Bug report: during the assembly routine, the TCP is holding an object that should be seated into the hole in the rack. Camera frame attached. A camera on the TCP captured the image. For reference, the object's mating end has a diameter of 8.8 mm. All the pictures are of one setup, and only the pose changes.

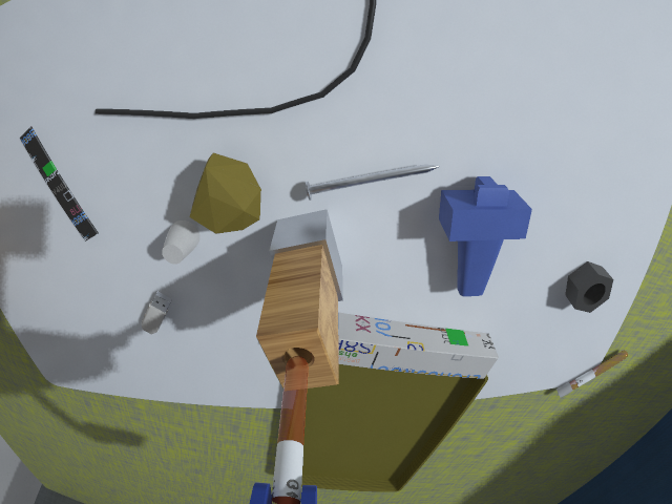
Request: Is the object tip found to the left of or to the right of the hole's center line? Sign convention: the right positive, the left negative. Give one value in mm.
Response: 0.0
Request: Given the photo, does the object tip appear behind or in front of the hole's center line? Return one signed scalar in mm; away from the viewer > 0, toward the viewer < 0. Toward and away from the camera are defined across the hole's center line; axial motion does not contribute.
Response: 0.0
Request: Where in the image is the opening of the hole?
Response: x=298, y=358
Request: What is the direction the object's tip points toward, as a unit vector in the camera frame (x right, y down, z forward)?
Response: [0.00, -0.54, 0.84]

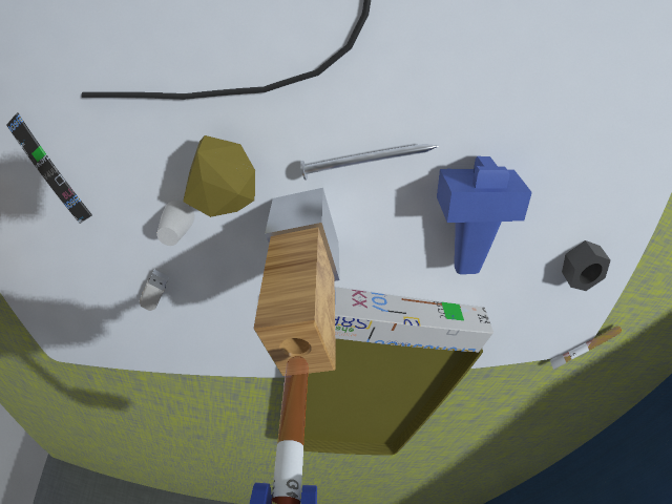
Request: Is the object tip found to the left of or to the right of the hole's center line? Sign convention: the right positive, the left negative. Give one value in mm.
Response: 1.4
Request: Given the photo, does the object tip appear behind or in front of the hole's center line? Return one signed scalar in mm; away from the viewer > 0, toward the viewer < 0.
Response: 0.6
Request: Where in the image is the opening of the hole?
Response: x=295, y=347
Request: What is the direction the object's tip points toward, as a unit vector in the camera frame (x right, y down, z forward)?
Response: [0.00, -0.54, 0.84]

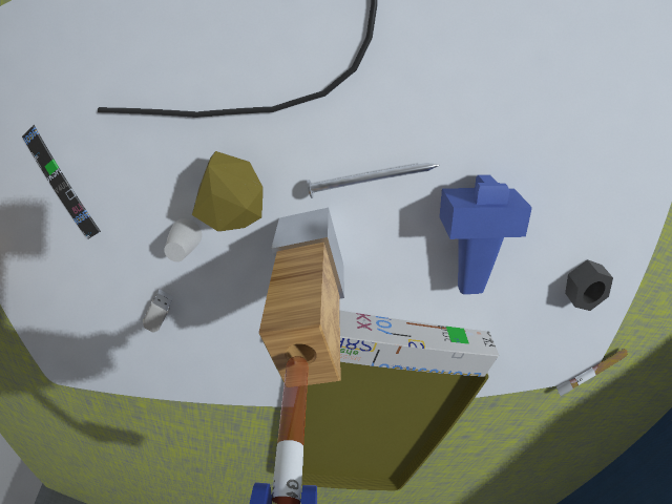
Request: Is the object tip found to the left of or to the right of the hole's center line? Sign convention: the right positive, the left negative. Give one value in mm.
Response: -0.8
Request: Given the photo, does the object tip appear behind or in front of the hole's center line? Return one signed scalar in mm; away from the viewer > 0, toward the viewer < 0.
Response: 0.4
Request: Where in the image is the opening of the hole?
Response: x=300, y=354
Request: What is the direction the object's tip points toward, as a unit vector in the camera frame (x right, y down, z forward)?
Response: [0.00, -0.54, 0.84]

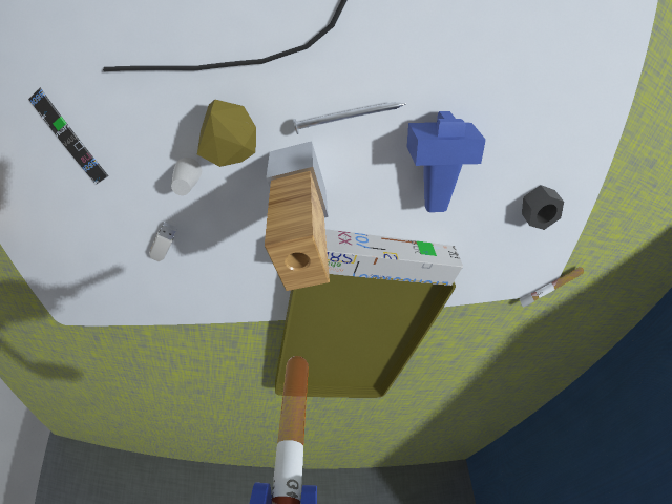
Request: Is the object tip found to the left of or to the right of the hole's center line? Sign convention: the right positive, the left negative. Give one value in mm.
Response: -0.3
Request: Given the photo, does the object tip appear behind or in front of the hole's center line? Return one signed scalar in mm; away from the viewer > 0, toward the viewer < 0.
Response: -4.0
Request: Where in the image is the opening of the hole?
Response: x=297, y=261
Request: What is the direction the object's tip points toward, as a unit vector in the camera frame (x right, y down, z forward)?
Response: [0.00, -0.54, 0.84]

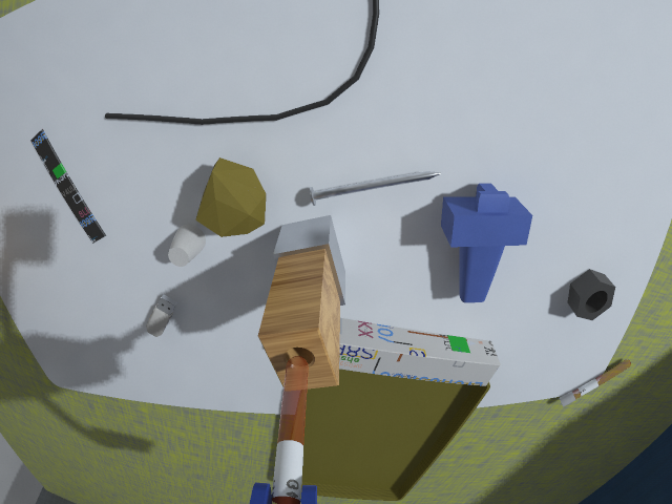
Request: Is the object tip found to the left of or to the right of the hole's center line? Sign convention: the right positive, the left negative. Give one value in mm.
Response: -0.3
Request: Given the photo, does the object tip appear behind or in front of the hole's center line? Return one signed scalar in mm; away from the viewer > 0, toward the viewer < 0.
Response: -1.7
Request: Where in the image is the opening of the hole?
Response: x=299, y=358
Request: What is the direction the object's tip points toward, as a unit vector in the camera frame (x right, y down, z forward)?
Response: [0.00, -0.54, 0.84]

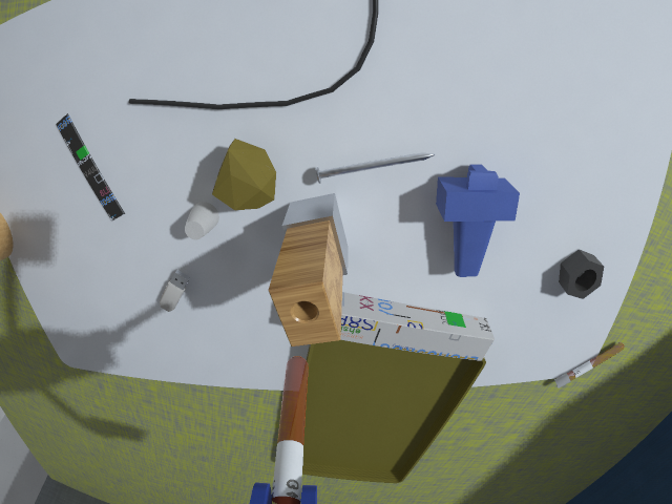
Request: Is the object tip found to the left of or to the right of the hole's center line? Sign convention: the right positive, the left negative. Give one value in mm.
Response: 0.3
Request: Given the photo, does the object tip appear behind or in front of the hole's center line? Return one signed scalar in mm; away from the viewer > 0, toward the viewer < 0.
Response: 2.1
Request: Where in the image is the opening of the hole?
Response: x=304, y=312
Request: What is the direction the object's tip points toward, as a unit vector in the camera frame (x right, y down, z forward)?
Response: [0.00, -0.54, 0.84]

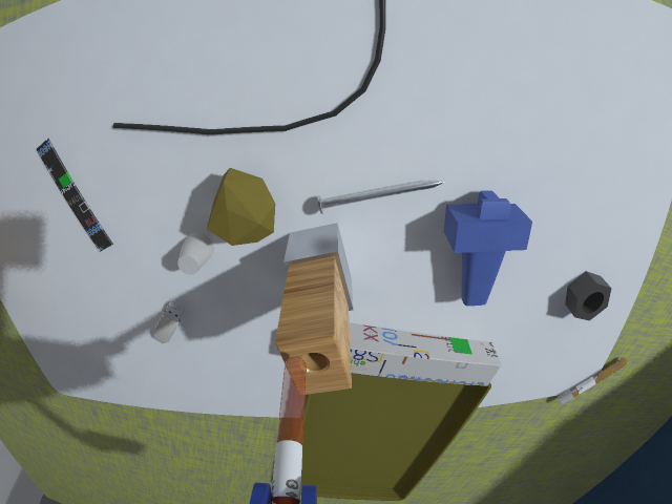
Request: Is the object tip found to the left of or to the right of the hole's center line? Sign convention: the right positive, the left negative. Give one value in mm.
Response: -7.6
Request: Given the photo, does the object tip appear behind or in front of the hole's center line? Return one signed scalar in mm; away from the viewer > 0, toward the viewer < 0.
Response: -6.9
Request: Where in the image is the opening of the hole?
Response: x=314, y=363
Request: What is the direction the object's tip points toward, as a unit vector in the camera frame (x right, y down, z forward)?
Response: [-0.01, -0.54, 0.84]

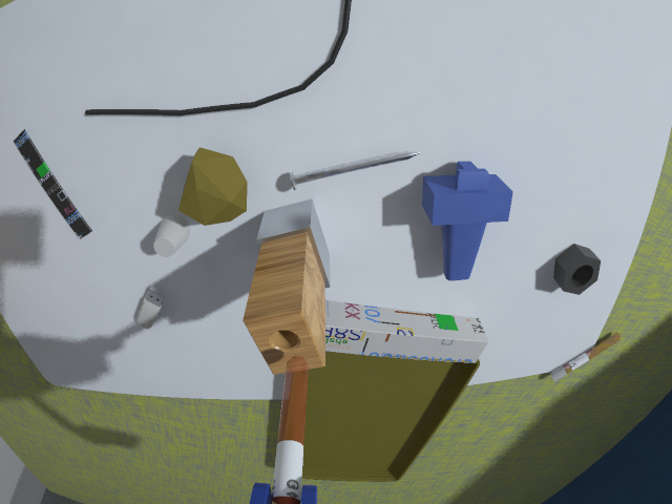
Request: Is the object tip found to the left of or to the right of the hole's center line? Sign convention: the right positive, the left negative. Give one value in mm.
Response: 6.1
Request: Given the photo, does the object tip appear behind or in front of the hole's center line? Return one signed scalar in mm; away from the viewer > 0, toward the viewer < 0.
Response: 1.1
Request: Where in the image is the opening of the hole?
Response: x=284, y=341
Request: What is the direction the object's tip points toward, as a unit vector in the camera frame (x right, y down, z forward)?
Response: [0.00, -0.54, 0.84]
